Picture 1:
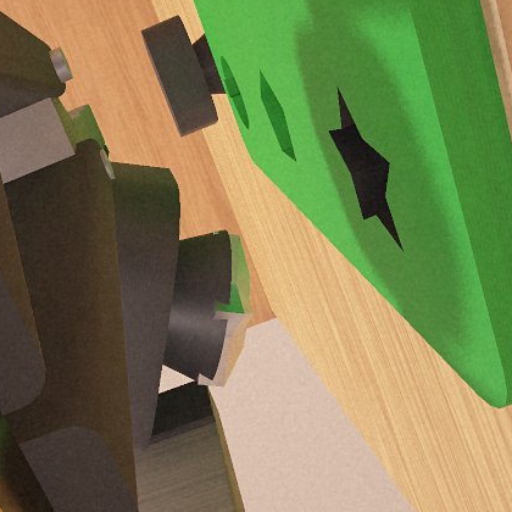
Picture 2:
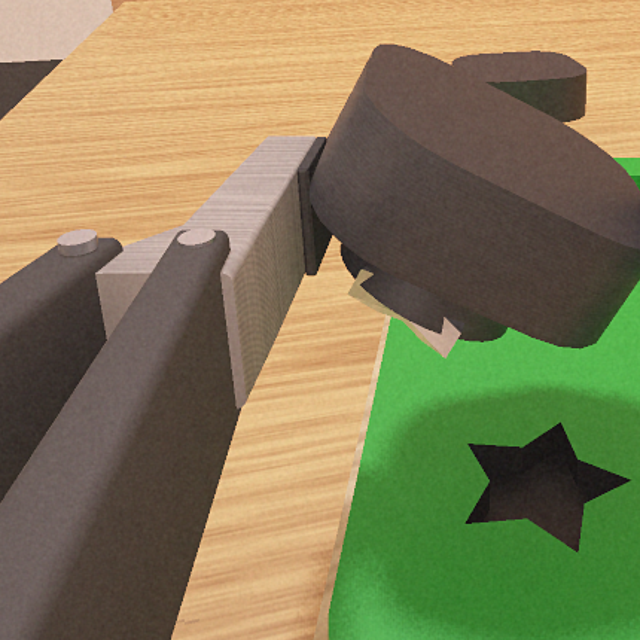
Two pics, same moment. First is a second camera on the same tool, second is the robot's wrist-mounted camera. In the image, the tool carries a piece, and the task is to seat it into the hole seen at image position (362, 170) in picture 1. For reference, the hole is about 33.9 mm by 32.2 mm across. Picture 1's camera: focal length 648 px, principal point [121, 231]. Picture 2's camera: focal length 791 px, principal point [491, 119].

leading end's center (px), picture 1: [244, 310]
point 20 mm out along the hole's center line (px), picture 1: [265, 208]
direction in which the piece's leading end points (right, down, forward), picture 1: [0.99, 0.11, 0.04]
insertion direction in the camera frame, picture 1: [0.93, -0.36, -0.11]
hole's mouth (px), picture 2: [540, 480]
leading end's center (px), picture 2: [410, 310]
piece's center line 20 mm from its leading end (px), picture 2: [459, 228]
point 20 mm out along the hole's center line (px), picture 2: [542, 393]
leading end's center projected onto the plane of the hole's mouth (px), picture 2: [415, 442]
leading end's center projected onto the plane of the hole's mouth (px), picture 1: [376, 262]

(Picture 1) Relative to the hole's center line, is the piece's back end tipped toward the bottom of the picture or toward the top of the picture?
up

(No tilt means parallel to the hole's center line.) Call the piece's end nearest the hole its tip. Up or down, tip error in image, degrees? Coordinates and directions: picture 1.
Down 26.6°

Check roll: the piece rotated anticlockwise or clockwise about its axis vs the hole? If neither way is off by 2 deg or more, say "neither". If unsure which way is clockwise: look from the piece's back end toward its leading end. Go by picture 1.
anticlockwise

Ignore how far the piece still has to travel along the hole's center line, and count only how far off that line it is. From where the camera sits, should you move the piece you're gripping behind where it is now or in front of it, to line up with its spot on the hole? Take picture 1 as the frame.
In front

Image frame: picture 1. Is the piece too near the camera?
No

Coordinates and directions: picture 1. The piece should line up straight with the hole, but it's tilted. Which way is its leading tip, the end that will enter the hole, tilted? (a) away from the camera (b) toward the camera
a

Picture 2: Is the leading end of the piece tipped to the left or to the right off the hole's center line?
left

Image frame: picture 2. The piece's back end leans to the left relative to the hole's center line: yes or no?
no

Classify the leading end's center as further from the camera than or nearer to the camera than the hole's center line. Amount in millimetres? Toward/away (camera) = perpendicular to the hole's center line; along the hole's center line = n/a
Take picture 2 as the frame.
11.3 mm further

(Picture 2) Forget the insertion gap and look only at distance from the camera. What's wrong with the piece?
Too far from the camera.
